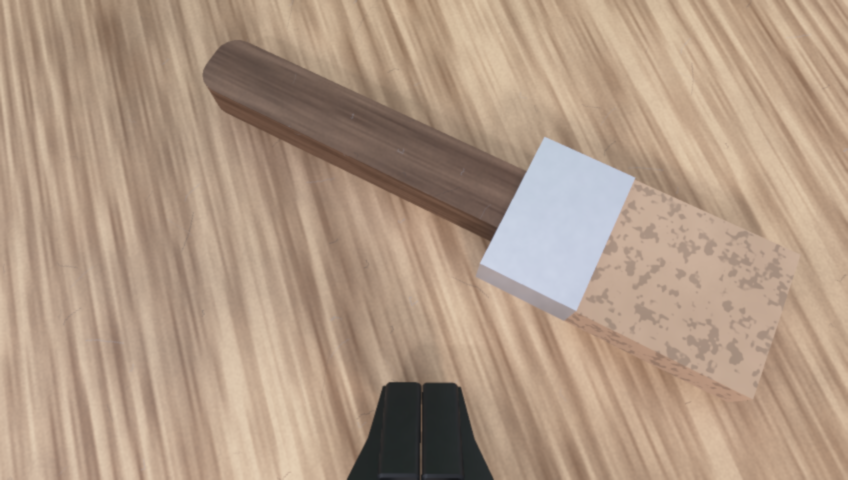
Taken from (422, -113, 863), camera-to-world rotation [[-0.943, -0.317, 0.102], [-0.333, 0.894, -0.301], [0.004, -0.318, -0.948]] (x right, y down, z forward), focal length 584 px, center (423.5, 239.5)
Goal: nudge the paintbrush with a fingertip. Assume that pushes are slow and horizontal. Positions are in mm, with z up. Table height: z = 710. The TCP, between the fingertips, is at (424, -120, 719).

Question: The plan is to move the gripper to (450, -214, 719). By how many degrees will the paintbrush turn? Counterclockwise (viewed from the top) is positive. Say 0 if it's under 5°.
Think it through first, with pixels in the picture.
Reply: The push goes from (421, 402) to (445, 55).
In the picture, it goes mostly up.
The center of mass is at (515, 210).
The push's line passes left of the center of mass.
Pushing up, left of the center of mass, turns it clockwise.
Answer: -31
